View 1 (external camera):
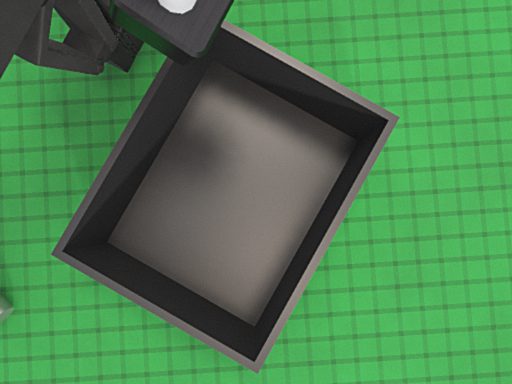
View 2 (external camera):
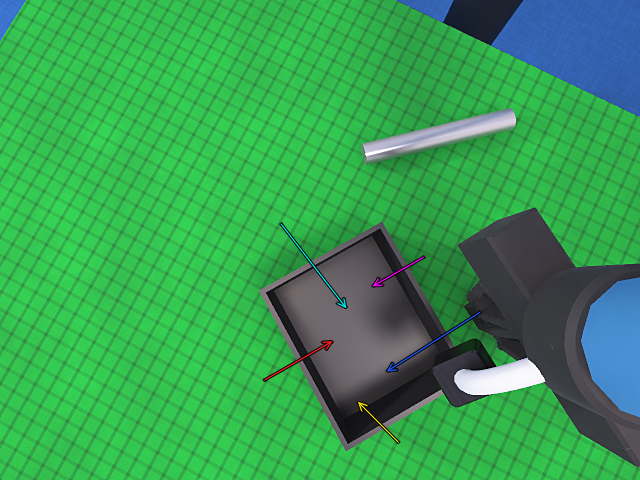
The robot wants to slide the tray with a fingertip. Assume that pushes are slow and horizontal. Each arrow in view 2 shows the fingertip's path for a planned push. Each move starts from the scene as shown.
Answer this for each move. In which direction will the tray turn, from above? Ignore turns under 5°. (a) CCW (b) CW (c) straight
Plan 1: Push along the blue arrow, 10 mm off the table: b
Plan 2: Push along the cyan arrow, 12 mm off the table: c
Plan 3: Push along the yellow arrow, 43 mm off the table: b
